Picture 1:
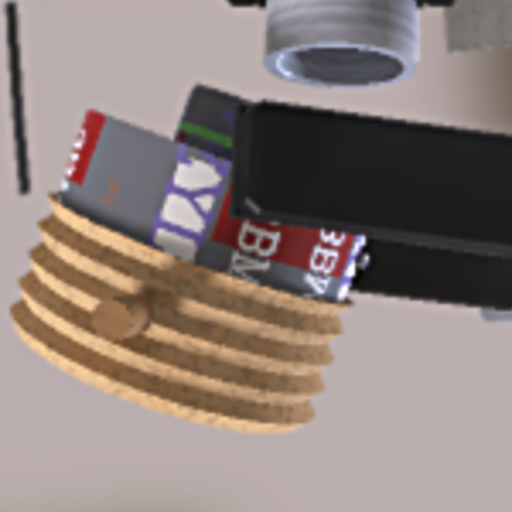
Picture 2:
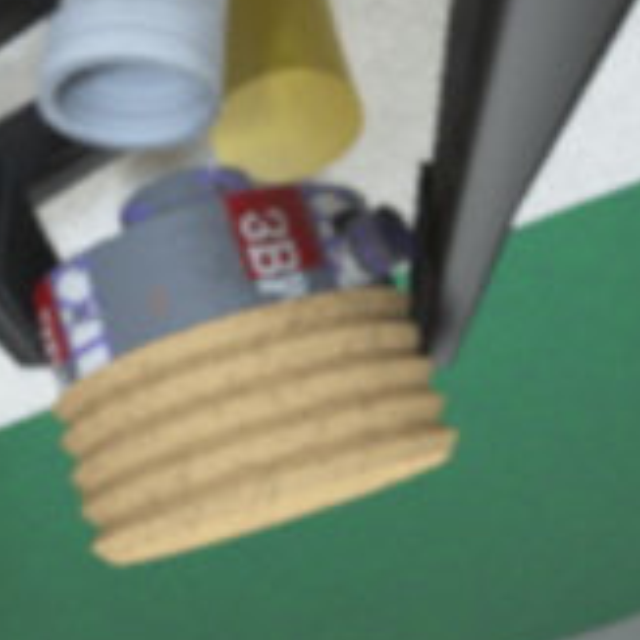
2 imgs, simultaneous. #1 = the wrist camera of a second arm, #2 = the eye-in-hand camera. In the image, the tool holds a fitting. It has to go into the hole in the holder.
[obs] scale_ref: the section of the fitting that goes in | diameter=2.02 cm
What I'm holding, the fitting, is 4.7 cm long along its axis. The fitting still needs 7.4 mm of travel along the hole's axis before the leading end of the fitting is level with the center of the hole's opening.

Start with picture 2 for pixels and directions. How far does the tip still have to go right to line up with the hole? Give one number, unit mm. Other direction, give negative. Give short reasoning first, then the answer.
Tip at (183, 194), hole at (128, 104)
Gap along the axis ≈ 7.4 mm
Pushed straight in, it lands at (185, 149)
Its miss has a component of 60.4 px right
Scale that way ≈ 7.0 px/mm
Offset = 60.4 / 7.0 = 8.6 mm
=> -8.6
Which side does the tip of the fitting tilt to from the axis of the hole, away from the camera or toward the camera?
Toward
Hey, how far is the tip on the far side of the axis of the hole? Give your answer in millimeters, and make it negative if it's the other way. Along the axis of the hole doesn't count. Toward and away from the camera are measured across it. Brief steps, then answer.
Picture 2: tip at (183, 194), hole at (128, 104)
Picture 1: tip at (251, 104), hole at (340, 67)
Let g be the gap along the axis, d the offset away from picture 2's camera, and s the offset to the right in picture 2
s ≈ 8.6 mm
In picture 2 it looks 12.1 mm out along the axis: 0.86 g + 0.51 d - 0.01 s = 12.1
In picture 1 it looks 6.6 mm out along the axis: 0.96 g - 0.2 d + 0.22 s = 6.6
Solving: g = 7.3 mm, d = 11.6 mm
=> 11.6
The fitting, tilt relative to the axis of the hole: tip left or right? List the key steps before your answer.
Tip at (183, 194)
30 mm back along its center line: (243, 392)
If it were straight, that would be at (173, 394)
The difference has a component of 72.0 px right
At about 7.27 px/mm, that's 72.0 / 7.27 = 9.9 mm
Its rear end leans asin(9.9 / 30) = 19° that way, so its tip points left
=> Left
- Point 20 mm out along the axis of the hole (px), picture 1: (336, 185)
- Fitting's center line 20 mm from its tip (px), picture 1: (210, 219)
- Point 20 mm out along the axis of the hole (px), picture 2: (117, 236)
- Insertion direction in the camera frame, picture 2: [-0.01, -0.94, 0.34]
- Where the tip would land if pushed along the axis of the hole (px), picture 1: (253, 61)
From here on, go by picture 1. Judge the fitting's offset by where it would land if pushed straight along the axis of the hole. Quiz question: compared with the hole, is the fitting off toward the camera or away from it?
Toward it
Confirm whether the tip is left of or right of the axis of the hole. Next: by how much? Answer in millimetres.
14.4 mm left
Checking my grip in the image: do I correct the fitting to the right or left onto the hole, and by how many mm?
Right, 14.4 mm
